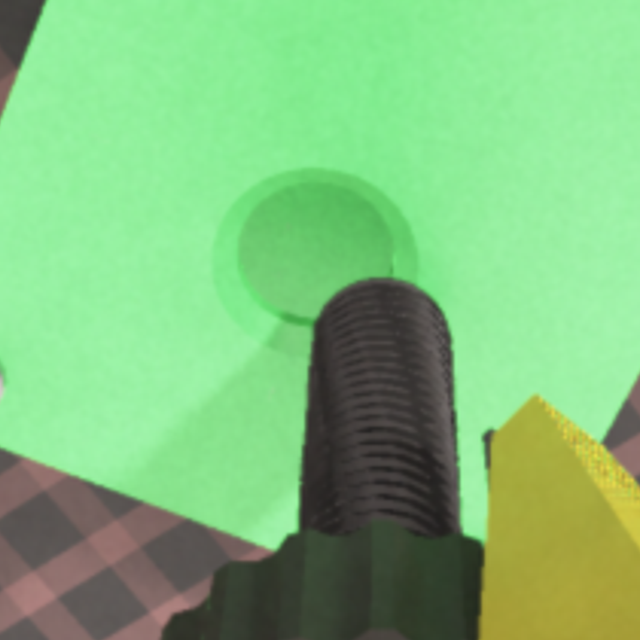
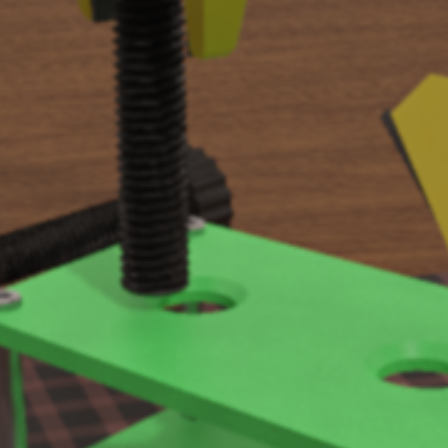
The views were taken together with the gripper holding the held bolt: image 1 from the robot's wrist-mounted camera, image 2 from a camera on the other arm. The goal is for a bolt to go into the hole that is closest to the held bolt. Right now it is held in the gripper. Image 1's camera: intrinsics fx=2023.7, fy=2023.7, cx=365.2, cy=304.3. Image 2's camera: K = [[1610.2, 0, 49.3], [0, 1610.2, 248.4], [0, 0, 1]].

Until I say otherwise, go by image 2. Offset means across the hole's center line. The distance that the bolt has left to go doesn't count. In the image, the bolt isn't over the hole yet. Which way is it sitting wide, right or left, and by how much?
Left, 6.8 mm
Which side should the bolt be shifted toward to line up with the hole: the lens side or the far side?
the far side
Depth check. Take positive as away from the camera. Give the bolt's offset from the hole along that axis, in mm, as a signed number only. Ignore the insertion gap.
-3.7
